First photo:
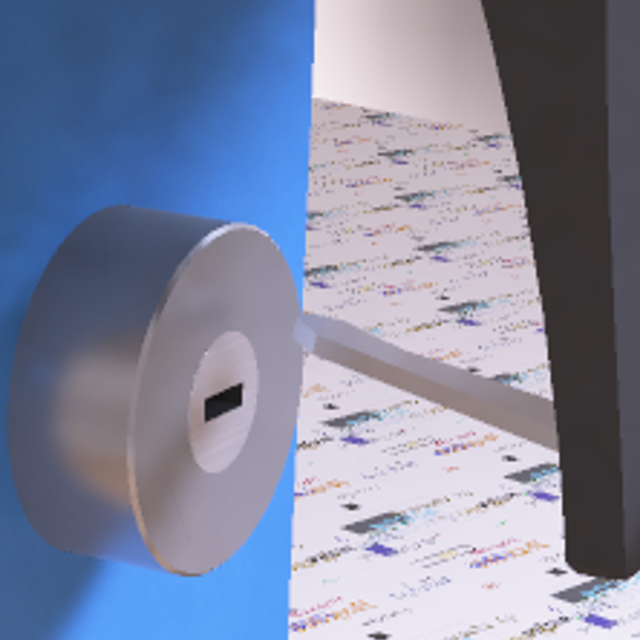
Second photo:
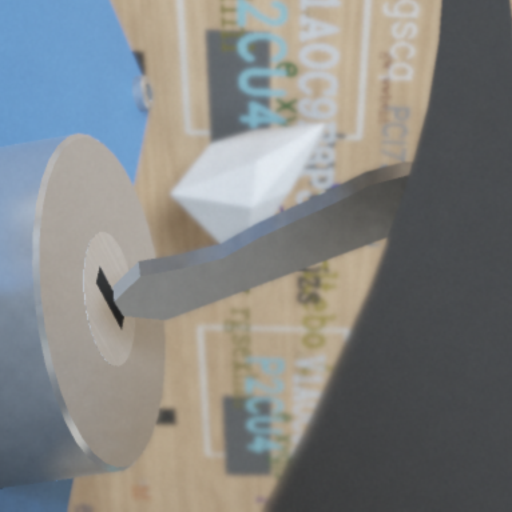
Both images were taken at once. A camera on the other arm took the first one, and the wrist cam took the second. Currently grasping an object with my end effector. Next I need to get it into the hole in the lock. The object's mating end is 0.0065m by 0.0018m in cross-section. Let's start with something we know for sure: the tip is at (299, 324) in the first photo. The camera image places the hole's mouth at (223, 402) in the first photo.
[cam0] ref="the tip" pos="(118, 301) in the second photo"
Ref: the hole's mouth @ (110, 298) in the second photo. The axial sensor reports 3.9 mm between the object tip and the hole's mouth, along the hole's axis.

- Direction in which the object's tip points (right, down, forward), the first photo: [-0.88, -0.37, 0.28]
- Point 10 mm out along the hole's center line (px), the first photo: (325, 421)
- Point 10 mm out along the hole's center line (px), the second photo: (214, 282)
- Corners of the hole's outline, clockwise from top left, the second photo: (99, 265), (124, 313), (121, 331), (95, 283)
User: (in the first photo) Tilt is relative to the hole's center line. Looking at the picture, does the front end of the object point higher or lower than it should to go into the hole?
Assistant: higher
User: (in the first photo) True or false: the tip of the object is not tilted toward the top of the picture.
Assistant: False
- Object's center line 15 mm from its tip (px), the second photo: (284, 239)
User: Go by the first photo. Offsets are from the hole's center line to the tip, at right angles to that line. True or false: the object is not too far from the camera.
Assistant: False
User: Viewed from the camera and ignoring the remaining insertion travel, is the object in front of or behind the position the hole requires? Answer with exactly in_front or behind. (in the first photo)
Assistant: behind
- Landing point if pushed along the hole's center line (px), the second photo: (73, 308)
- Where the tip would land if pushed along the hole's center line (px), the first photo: (259, 317)
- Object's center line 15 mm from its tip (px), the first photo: (453, 385)
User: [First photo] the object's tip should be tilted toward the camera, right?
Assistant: no
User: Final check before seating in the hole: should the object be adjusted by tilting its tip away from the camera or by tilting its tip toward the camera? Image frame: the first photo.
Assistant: It should be adjusted by tilting its tip 7° away from the camera.
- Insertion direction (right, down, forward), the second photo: [-0.98, 0.16, 0.10]
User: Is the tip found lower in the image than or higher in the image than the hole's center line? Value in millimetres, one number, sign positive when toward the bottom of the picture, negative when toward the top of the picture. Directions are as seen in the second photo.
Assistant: 0.3
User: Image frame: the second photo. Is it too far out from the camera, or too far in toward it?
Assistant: Too far in toward the camera, 8.8 mm.
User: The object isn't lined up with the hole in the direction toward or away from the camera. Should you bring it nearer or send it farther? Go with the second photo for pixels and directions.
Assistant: Farther
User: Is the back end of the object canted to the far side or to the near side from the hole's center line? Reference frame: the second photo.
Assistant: Far side
